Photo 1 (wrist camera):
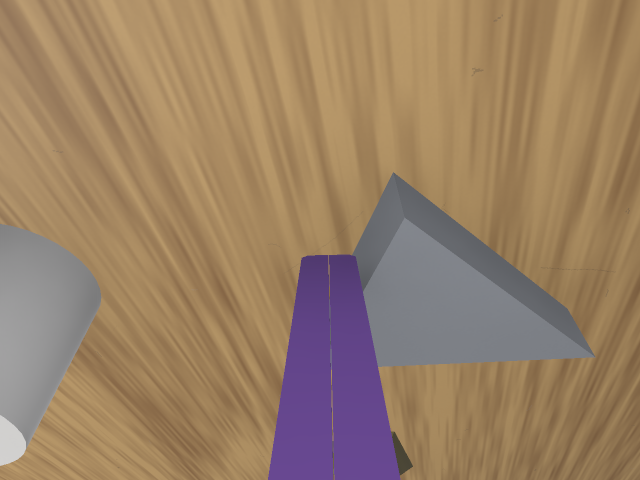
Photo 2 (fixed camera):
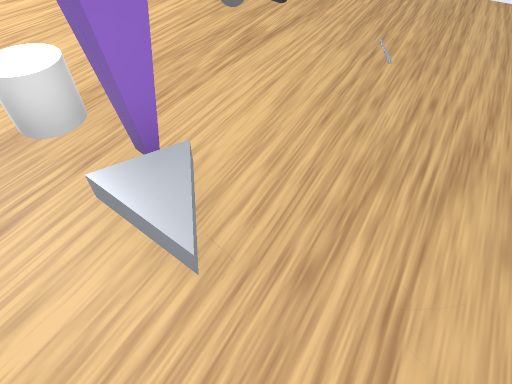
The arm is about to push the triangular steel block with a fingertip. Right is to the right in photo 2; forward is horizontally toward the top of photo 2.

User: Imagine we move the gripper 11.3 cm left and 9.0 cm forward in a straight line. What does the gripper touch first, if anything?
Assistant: The cylinder
